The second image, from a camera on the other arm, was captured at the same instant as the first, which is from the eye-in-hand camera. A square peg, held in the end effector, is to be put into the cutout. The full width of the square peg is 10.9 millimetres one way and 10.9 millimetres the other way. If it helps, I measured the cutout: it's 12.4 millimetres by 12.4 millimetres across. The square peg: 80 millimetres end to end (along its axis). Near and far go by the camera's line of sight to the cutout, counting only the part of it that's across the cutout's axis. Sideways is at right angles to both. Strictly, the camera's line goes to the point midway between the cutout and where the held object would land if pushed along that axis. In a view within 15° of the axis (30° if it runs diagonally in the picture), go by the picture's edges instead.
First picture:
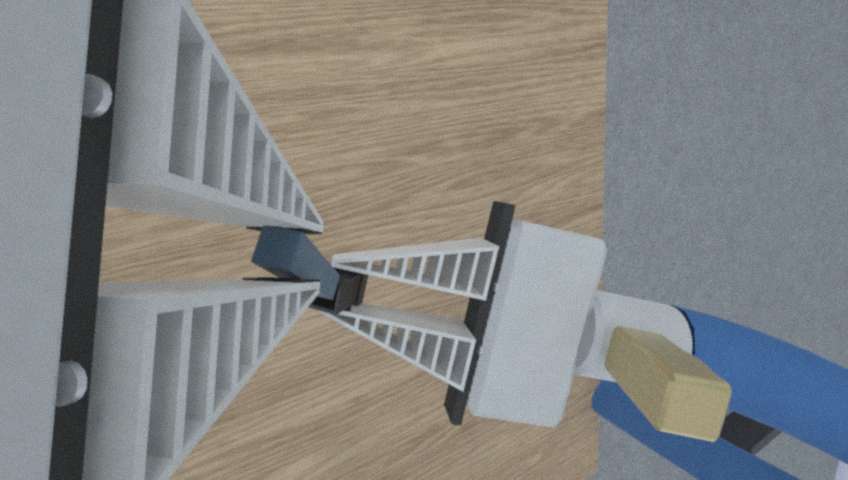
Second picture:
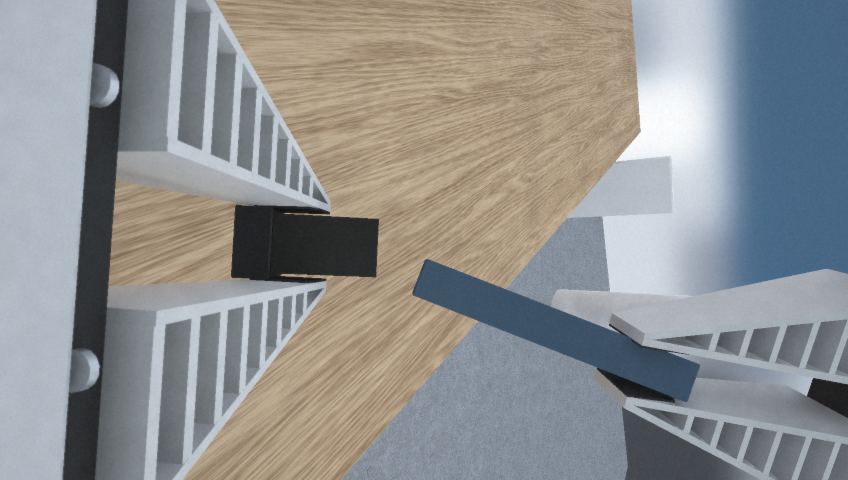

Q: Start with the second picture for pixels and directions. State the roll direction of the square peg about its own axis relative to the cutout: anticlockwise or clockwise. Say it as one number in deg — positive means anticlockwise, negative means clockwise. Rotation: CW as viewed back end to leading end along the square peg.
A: 0

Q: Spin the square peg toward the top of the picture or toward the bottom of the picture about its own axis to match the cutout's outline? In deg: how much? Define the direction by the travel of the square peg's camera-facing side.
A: 0°

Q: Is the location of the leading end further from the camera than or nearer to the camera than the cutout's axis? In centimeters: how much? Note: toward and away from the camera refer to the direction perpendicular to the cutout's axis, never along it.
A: 0.38 cm nearer

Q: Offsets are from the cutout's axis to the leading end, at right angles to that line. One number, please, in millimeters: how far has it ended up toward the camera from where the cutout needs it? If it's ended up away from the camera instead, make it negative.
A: +3.8 mm

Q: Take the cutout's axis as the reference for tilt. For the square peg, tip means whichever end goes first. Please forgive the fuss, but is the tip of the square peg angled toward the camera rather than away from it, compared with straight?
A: No

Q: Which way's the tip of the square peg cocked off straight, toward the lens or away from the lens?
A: Away

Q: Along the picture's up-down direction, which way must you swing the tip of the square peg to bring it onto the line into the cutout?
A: Downward

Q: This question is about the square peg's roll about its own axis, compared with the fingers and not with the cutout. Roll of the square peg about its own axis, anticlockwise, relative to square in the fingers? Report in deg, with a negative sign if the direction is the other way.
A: -12

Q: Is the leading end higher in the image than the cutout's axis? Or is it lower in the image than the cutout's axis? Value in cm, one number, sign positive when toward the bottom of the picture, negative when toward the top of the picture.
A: +0.75

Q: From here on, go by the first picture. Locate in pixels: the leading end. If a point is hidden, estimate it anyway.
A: (324, 284)

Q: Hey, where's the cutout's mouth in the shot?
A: (323, 293)

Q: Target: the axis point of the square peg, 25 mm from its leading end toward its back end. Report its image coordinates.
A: (313, 276)

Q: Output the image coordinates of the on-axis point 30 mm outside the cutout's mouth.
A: (294, 307)

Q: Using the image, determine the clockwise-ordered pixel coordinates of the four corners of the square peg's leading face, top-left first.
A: (316, 271), (338, 276), (331, 298), (309, 292)

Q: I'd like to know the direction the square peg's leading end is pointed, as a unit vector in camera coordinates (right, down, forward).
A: [-0.06, 0.22, 0.97]

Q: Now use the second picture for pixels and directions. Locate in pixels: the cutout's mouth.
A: (376, 248)

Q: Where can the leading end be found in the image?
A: (418, 275)

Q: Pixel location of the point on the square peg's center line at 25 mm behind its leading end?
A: (500, 307)

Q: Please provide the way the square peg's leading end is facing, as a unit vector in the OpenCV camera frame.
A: [-0.93, -0.36, 0.04]

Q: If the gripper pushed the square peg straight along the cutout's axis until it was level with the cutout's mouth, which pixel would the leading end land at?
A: (375, 274)

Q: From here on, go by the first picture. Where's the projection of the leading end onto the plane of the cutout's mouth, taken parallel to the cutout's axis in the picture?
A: (334, 280)

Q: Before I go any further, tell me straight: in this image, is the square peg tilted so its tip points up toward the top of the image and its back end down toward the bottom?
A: No

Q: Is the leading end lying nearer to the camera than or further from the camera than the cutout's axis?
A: nearer

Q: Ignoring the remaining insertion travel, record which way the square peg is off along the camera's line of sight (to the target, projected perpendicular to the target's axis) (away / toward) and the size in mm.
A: Toward, 7.6 mm
